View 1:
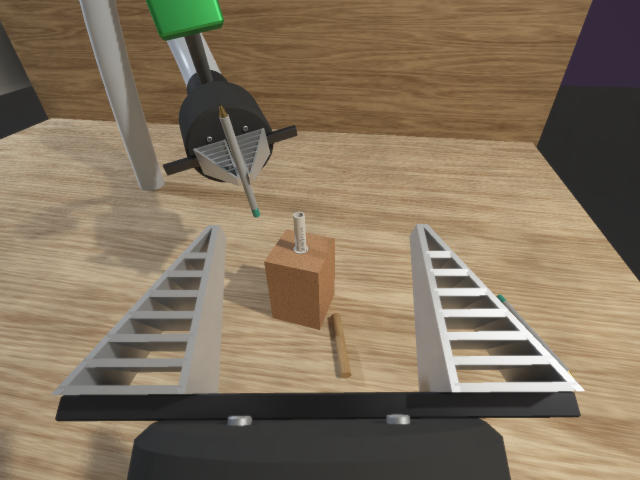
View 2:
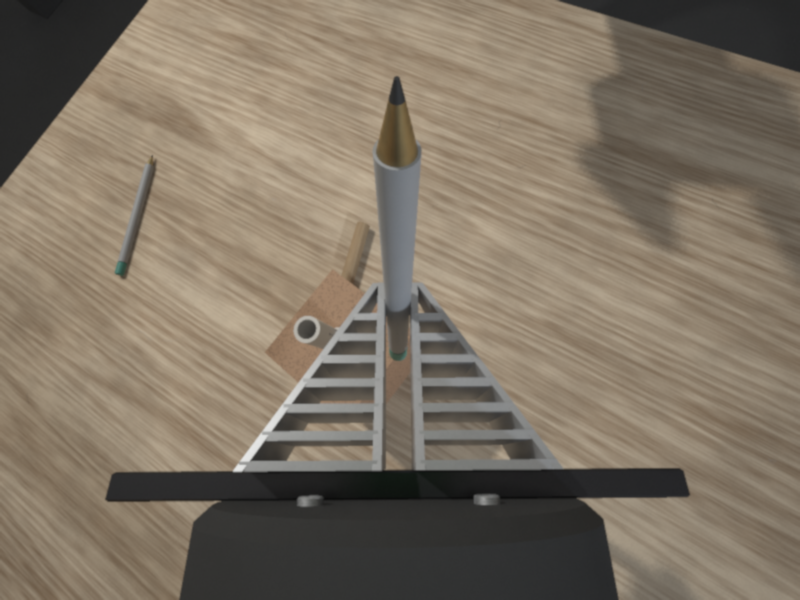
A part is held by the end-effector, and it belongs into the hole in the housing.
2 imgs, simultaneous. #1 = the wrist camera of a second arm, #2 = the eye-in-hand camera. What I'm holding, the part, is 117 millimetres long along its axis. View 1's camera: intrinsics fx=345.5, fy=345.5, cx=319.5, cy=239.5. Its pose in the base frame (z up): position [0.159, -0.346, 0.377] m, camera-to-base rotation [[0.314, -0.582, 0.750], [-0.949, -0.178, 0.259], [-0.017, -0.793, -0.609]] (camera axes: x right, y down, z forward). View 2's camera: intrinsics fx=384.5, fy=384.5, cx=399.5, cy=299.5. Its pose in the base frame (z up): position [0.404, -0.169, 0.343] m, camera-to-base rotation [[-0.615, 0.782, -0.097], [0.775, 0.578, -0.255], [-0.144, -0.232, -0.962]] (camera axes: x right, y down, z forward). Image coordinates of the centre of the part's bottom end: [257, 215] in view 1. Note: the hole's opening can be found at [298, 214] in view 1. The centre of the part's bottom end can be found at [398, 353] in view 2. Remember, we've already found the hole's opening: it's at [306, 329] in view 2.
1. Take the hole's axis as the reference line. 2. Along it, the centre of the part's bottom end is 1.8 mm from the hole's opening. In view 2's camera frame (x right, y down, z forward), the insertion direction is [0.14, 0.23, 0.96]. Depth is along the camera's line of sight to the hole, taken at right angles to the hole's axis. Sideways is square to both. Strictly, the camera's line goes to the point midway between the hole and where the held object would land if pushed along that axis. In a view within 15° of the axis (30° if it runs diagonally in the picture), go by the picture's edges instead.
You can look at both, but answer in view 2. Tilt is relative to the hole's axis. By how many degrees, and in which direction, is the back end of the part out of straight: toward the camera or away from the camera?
3°, toward the camera

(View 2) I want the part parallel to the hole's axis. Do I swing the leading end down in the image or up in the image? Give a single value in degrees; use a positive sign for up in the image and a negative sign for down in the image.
13

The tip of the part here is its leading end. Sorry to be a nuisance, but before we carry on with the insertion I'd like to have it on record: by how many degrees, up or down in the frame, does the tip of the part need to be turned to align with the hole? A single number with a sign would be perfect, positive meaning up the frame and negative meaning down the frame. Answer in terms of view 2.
+13°

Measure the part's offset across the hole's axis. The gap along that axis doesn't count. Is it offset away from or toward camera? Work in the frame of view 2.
Toward

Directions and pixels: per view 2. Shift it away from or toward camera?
Away
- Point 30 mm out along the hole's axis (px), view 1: [297, 187]
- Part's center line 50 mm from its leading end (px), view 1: [243, 175]
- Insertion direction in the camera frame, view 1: [0.02, 0.79, 0.61]
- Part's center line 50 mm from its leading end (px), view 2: [397, 304]
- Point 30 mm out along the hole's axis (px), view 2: [274, 315]
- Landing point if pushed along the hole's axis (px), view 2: [398, 353]
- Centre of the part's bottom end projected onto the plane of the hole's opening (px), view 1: [257, 217]

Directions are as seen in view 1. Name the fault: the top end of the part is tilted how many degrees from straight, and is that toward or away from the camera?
11 degrees toward the camera

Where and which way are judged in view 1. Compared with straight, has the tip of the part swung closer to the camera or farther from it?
farther
